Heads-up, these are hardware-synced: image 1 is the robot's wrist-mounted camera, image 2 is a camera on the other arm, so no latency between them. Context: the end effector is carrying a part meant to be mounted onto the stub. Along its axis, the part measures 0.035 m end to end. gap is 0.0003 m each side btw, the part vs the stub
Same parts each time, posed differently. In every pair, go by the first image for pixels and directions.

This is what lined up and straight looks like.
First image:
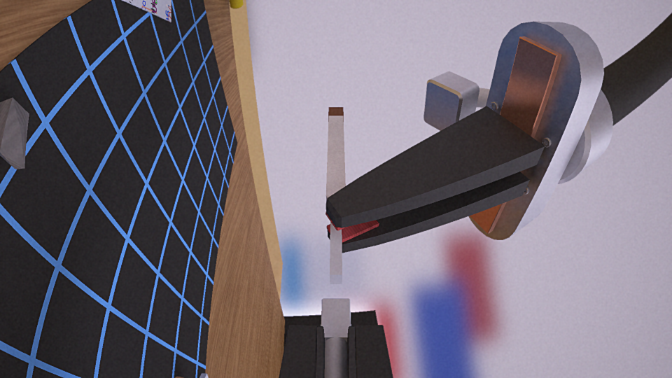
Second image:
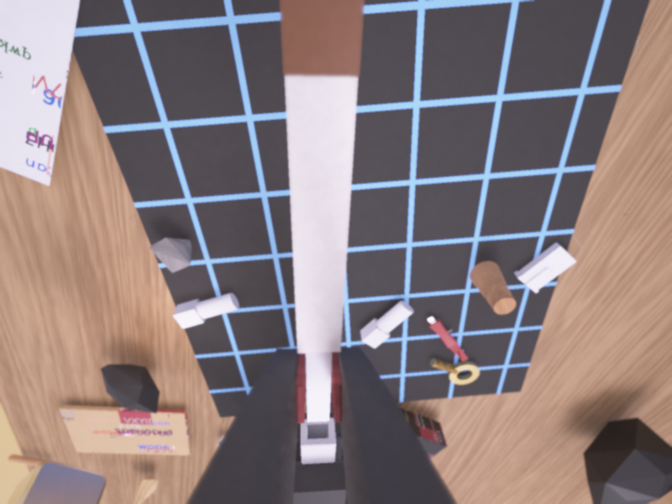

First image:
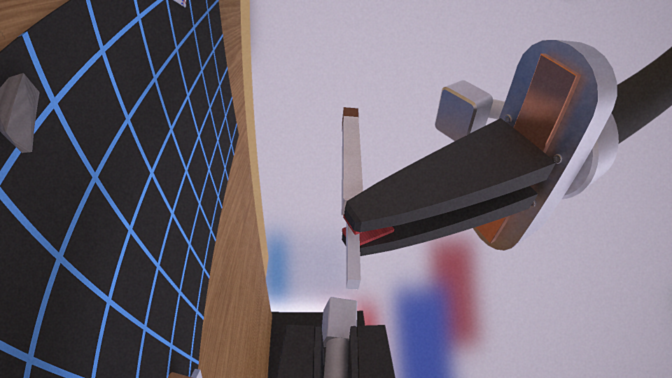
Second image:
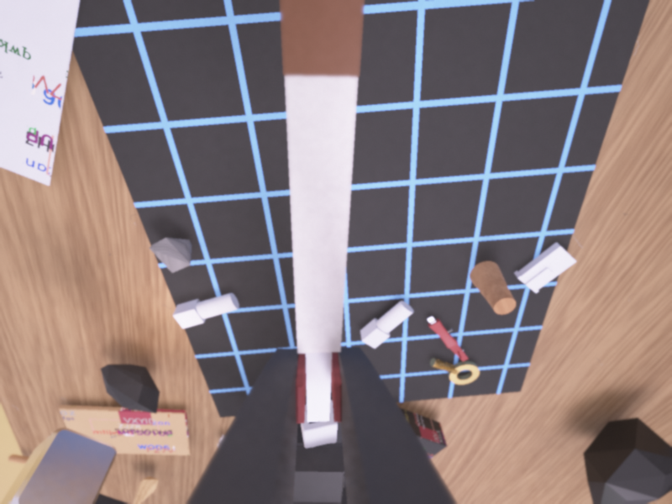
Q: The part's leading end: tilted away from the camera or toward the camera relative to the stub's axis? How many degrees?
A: Toward, 0.7°
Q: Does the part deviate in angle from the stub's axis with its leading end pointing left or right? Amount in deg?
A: Right, 2.0°
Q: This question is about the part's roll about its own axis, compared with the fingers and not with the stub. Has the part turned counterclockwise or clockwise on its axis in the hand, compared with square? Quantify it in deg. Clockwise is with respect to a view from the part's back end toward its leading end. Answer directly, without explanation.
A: Clockwise, 13.2°
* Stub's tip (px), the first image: (353, 284)
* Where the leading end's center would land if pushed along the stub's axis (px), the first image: (340, 284)
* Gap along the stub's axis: 8 mm

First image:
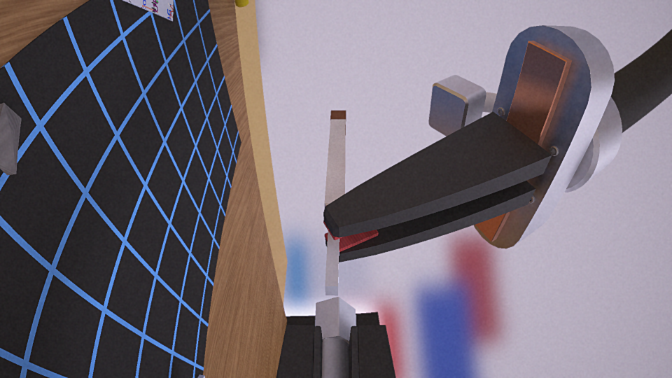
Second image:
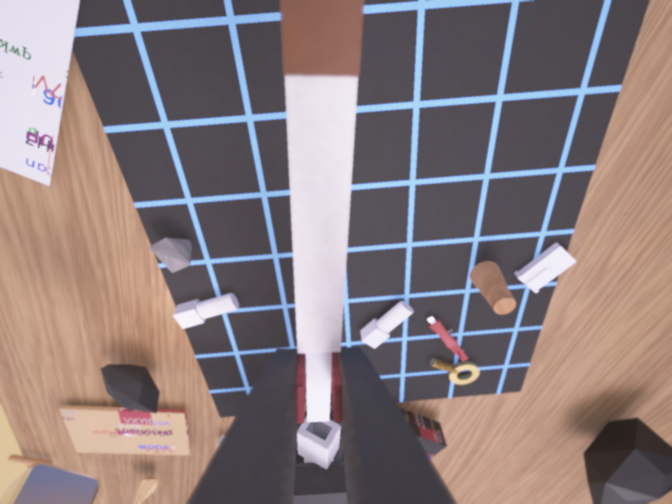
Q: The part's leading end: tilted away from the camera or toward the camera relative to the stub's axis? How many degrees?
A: Away, 0.3°
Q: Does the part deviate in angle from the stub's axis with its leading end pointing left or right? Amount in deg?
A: Left, 1.5°
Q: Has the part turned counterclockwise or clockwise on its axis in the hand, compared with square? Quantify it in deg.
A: Counterclockwise, 31.7°
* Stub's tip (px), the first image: (331, 291)
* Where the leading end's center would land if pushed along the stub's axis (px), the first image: (336, 291)
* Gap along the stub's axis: 6 mm

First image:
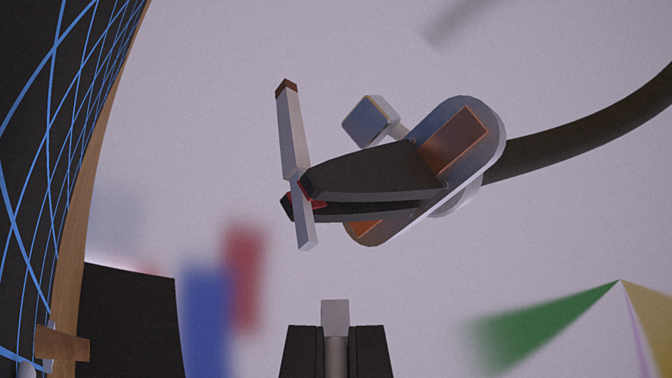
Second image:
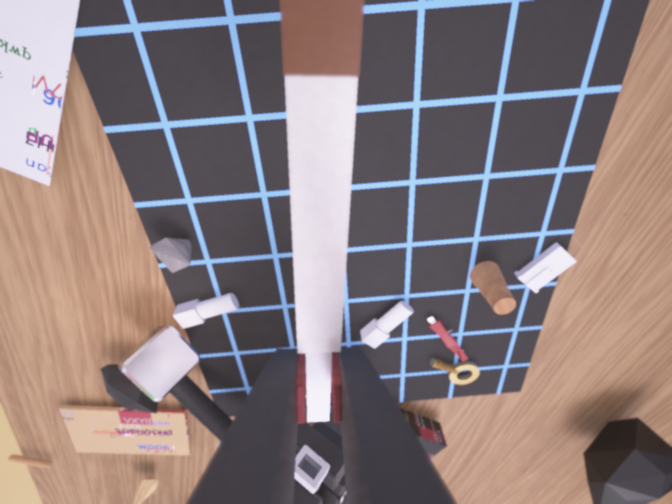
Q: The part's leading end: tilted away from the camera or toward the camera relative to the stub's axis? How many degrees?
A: Away, 11.4°
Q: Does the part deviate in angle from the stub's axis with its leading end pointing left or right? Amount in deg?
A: Right, 9.3°
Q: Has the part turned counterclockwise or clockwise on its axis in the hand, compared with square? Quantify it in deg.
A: Counterclockwise, 0.5°
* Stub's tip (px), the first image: (308, 246)
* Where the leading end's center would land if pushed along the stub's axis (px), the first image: (322, 245)
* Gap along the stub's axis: 25 mm
